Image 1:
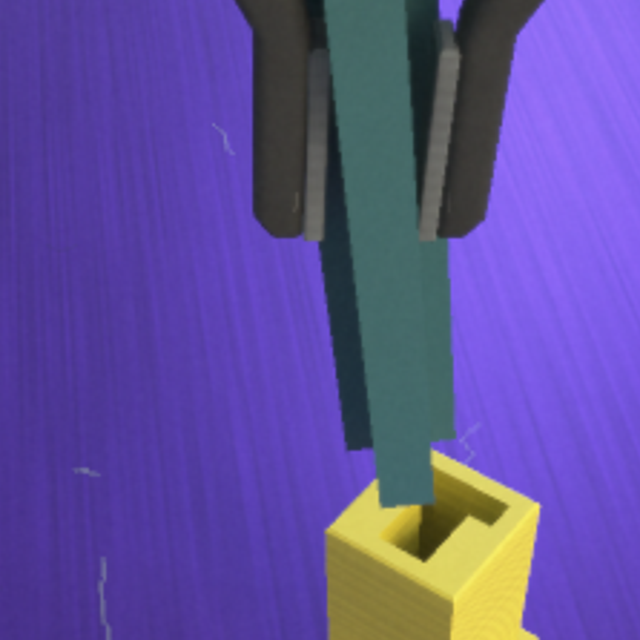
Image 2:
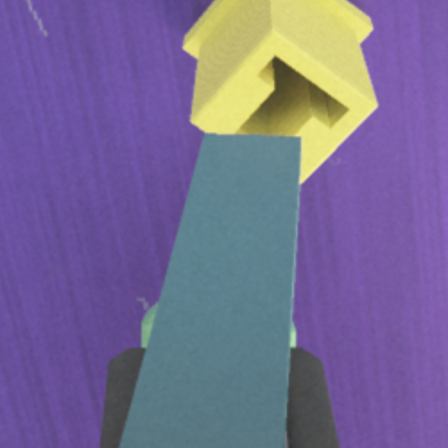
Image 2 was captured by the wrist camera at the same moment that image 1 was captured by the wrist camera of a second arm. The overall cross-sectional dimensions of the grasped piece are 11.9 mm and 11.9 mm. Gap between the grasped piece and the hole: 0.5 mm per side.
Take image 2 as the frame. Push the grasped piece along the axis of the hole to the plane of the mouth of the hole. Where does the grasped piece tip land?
(252, 132)

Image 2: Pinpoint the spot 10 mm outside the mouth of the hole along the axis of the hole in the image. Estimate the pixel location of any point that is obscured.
(285, 151)

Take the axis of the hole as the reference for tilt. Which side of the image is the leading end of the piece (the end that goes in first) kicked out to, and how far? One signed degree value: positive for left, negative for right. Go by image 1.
-5°

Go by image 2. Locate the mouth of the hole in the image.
(282, 115)

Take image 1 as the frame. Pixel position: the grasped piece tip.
(402, 464)

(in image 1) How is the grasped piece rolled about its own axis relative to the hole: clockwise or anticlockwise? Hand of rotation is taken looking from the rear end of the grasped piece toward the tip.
anticlockwise

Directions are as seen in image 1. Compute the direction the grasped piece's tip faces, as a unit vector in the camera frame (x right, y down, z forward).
[0.12, 0.57, 0.81]

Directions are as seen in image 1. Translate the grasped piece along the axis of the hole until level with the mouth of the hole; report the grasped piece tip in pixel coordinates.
(400, 534)

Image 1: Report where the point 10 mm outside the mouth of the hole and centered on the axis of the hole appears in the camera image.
(437, 454)

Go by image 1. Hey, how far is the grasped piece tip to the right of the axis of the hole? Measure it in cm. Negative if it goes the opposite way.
-0.36

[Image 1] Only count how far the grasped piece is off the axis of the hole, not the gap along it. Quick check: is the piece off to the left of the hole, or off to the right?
It's off to the left.

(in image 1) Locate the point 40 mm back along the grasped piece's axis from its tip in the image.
(373, 125)

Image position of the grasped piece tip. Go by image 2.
(253, 176)

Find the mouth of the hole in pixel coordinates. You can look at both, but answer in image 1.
(433, 515)

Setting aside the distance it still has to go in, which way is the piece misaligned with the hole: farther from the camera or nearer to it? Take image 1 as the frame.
Nearer

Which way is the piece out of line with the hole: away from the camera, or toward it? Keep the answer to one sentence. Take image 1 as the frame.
It is out of line toward the camera.

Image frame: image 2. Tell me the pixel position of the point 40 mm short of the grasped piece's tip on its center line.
(216, 417)

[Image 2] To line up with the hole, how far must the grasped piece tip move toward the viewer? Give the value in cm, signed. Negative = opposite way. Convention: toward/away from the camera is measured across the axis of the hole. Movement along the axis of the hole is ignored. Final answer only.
0.26

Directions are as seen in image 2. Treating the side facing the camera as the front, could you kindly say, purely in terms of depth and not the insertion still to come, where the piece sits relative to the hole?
Behind it
